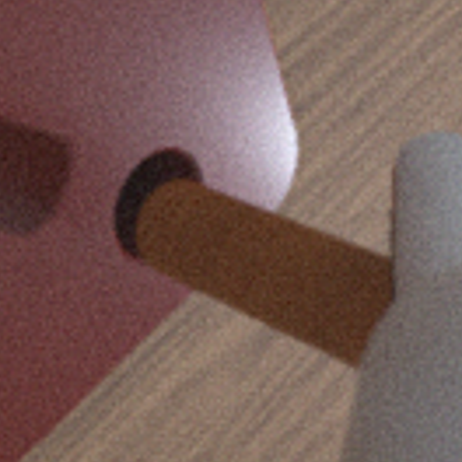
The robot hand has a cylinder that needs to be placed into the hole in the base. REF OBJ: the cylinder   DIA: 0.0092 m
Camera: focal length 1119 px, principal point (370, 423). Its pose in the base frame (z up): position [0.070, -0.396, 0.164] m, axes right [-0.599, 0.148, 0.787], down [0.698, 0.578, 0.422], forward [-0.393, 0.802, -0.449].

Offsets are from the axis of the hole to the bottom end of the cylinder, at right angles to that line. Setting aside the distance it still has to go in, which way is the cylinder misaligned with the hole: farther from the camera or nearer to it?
Nearer
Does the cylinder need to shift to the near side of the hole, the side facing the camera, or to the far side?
far
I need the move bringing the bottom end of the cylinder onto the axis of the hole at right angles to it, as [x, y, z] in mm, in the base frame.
[-2.8, 2.6, 0.0]
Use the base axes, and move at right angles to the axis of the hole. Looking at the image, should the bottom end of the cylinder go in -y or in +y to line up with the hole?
+y
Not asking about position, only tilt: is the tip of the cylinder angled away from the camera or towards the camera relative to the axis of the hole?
Away
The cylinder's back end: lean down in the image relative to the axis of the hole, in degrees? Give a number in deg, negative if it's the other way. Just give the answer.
-1
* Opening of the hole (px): (160, 207)
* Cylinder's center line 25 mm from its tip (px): (357, 306)
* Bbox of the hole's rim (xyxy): [117, 152, 200, 260]
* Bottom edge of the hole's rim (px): (137, 259)
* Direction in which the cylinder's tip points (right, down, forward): [-0.69, -0.36, 0.63]
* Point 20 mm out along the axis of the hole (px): (313, 280)
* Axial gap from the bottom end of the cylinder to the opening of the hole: 6.1 mm
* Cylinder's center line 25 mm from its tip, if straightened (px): (387, 329)
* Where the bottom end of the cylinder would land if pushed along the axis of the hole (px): (132, 206)
